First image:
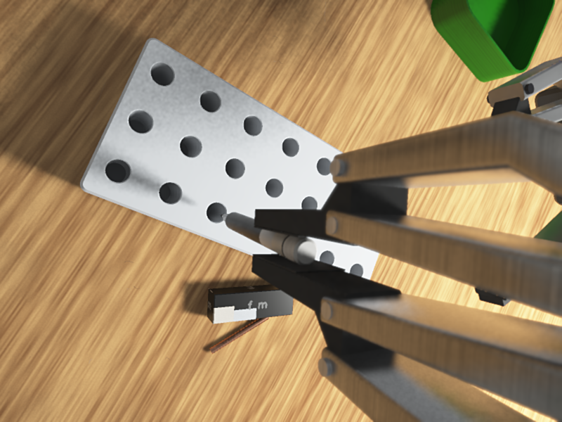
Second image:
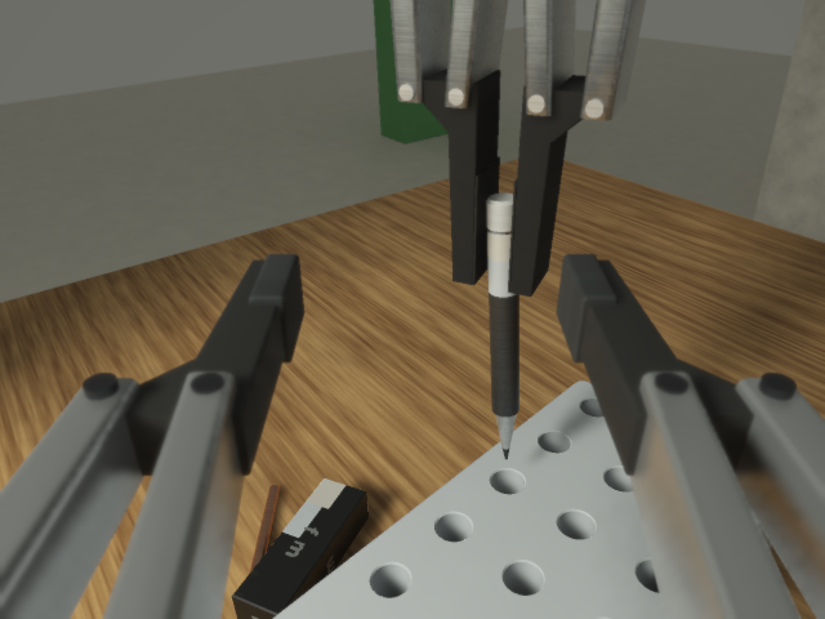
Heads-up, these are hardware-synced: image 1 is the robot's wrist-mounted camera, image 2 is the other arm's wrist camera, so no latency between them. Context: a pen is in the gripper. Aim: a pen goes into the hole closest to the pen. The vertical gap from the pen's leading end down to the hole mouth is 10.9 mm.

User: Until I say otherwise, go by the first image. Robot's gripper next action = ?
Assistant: Tilt the pen's tail end 3° up in the image, pivoting on its leading end. Shift the pen 1.1 mm up in the image. Then guide it straight in.
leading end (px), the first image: (221, 215)
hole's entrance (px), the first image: (216, 212)
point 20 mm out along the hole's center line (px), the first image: (226, 214)
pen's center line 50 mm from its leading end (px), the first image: (251, 228)
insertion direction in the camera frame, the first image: [-0.45, -0.06, 0.89]
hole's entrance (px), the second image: (507, 480)
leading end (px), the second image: (506, 458)
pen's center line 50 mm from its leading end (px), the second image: (504, 347)
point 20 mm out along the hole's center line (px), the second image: (509, 441)
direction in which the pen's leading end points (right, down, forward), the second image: [0.08, 0.88, 0.47]
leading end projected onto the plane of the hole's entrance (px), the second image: (505, 479)
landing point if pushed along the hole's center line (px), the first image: (216, 214)

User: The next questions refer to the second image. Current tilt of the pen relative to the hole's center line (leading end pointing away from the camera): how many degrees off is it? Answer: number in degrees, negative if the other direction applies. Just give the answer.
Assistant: -1

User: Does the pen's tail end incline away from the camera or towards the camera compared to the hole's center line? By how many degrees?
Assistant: away, 1°
